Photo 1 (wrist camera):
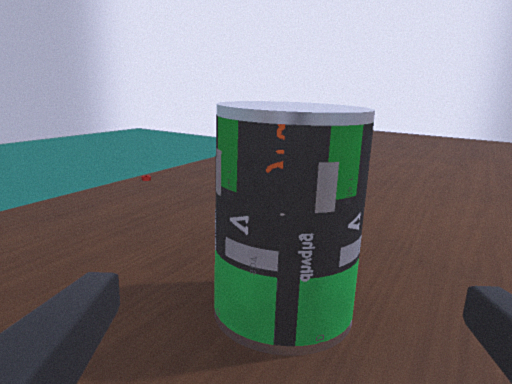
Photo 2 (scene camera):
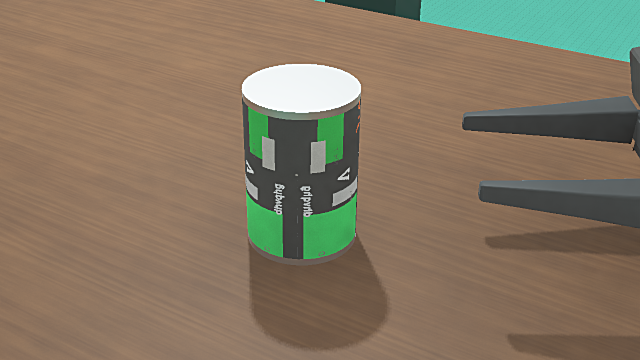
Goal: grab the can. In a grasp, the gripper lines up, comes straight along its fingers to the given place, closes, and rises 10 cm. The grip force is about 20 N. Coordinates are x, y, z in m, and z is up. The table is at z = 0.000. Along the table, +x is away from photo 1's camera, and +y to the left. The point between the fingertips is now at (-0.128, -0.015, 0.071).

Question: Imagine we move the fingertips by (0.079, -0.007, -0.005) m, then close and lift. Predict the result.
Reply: A finger catches its edge, and pushes it aside.
